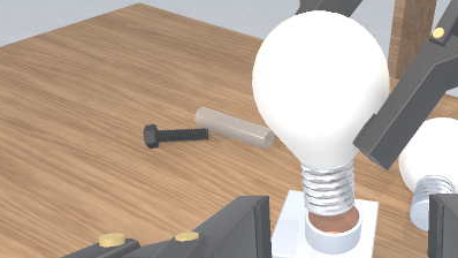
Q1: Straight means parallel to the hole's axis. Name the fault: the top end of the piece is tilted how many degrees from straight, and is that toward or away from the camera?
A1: 12 degrees away from the camera

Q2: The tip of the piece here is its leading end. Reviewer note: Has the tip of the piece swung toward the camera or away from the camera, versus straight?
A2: The tip has swung 12° toward the camera.

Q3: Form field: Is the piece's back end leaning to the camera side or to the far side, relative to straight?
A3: The back end leans 12° to the far side.

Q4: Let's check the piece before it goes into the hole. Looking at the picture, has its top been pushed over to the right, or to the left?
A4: Left

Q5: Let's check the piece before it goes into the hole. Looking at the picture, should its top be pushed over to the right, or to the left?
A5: Right

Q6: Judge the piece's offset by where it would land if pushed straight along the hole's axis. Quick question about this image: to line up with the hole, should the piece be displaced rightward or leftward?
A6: It should be displaced rightward.

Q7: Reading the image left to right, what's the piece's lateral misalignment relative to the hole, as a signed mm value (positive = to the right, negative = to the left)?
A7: -2.3 mm

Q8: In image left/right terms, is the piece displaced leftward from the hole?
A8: Yes

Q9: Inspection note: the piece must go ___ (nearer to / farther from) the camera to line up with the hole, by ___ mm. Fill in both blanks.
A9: Farther from, 1.7 mm
